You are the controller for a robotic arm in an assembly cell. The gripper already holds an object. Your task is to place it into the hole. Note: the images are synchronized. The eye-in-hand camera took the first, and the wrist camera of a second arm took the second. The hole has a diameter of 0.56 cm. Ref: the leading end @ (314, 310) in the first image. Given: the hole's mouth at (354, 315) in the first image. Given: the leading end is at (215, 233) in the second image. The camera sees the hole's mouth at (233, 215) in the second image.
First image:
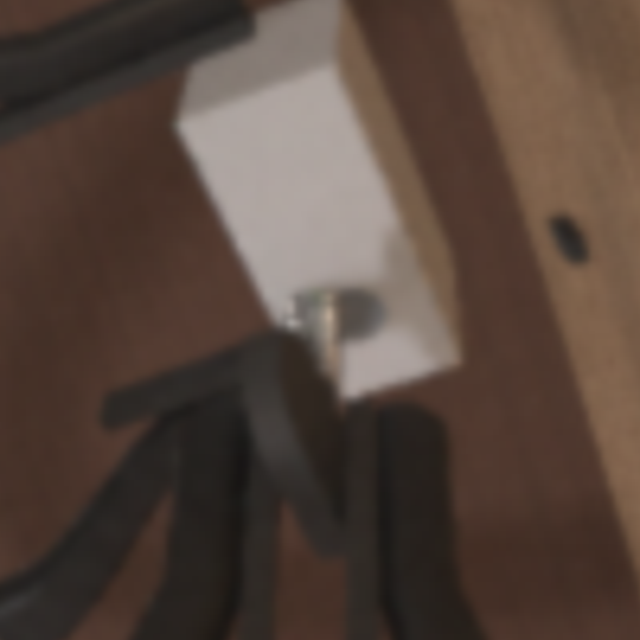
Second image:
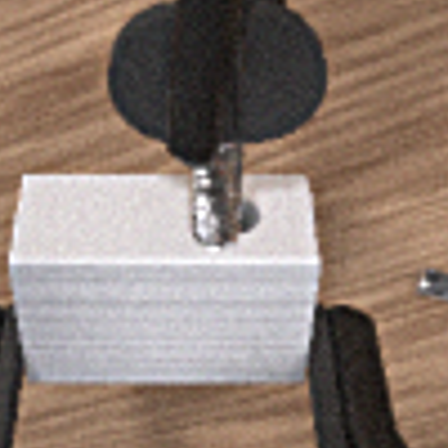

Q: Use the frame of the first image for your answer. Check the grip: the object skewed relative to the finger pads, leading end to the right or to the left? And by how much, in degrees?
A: 0 degrees

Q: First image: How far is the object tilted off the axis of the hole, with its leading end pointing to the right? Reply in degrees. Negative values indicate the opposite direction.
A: 0

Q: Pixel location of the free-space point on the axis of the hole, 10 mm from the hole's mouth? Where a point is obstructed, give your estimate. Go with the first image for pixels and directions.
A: (353, 384)

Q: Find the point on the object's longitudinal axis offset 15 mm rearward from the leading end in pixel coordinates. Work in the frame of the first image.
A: (310, 414)

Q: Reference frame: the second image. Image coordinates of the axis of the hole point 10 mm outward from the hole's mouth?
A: (237, 135)

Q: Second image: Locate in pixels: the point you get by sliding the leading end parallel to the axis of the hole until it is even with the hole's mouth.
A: (215, 235)

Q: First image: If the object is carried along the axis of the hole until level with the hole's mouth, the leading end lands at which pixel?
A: (314, 308)
